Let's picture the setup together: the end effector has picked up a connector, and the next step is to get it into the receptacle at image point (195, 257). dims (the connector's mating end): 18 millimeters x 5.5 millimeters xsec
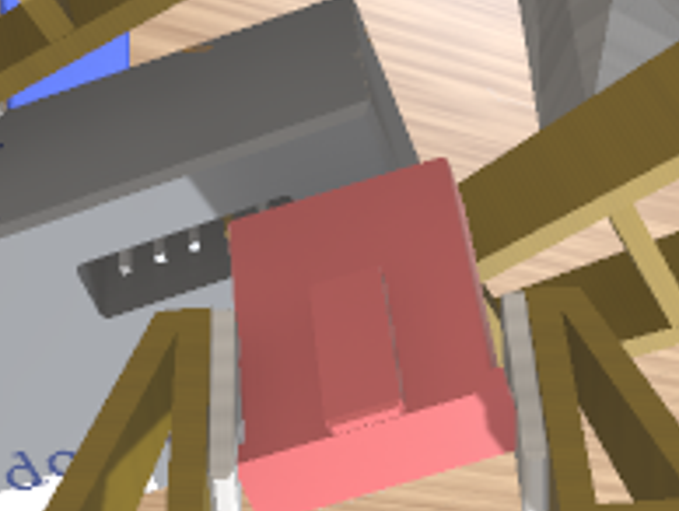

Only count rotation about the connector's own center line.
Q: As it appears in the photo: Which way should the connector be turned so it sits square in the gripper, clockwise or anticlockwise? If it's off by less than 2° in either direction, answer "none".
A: clockwise
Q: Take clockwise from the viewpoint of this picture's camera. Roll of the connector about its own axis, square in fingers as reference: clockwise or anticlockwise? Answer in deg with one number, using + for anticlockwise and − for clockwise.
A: 15
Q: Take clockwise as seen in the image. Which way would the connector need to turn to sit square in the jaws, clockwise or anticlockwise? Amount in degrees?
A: clockwise, 15°
